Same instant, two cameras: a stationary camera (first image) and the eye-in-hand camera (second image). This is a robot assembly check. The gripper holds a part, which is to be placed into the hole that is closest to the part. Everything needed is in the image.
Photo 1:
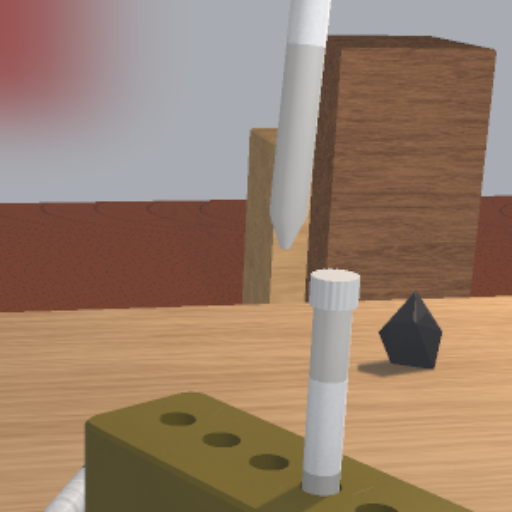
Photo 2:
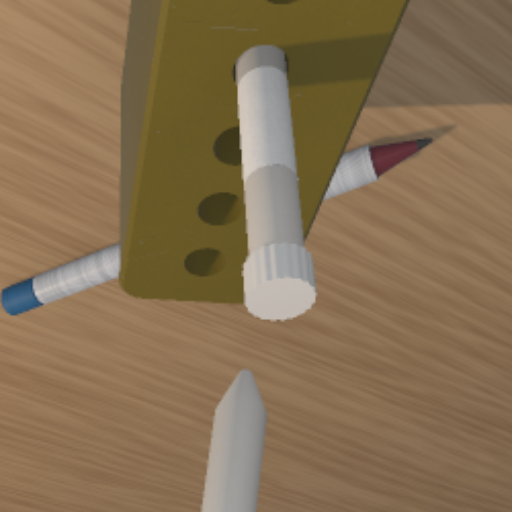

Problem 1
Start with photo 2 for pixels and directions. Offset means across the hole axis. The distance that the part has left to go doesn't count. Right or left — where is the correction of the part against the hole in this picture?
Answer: Right
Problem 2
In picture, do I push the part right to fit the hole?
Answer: Yes
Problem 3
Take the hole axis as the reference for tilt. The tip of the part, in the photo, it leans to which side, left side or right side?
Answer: right
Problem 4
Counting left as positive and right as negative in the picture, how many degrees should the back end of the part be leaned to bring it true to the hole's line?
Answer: -9.3°
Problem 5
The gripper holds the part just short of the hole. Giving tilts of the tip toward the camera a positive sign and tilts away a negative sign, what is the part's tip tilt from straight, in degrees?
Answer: +2.1°
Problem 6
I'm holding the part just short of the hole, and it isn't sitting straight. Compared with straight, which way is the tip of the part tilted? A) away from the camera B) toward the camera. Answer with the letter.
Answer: B
